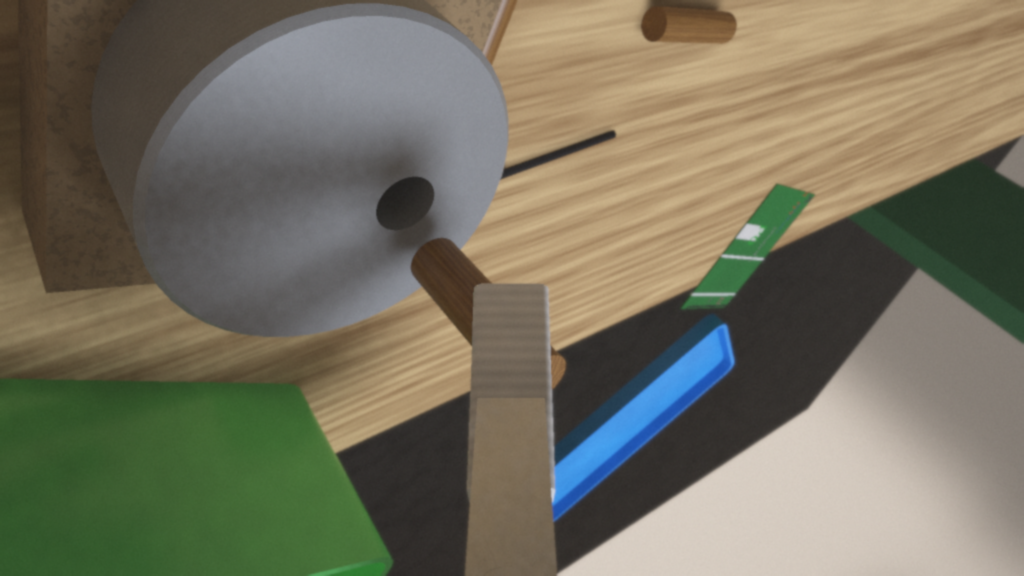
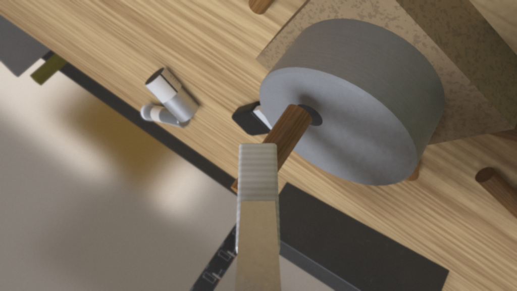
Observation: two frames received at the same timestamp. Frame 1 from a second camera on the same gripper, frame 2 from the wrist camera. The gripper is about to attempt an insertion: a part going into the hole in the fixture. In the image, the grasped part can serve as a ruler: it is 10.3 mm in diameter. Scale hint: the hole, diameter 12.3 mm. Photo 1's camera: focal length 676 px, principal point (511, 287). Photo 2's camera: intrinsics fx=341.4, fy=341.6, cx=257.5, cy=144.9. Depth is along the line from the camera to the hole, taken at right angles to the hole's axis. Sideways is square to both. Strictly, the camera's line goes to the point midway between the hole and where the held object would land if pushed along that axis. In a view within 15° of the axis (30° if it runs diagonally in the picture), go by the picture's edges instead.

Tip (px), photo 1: (434, 260)
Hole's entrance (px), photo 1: (405, 204)
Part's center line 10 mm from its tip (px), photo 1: (460, 289)
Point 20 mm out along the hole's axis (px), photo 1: (460, 271)
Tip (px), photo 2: (299, 113)
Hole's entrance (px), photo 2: (308, 115)
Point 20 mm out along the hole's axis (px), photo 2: (281, 154)
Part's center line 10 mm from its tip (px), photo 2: (284, 135)
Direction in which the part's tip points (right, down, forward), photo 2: [0.56, -0.79, 0.26]
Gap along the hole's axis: 7 mm
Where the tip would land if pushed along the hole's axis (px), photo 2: (309, 99)
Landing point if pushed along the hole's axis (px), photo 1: (417, 238)
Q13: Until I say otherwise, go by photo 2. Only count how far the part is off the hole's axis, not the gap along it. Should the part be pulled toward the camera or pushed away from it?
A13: pushed
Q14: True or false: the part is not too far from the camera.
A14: True
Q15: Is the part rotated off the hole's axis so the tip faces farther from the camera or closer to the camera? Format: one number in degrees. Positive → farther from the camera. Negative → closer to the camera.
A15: -6
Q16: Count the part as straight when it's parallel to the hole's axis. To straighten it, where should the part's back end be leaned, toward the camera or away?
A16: It should be leaned toward the camera.
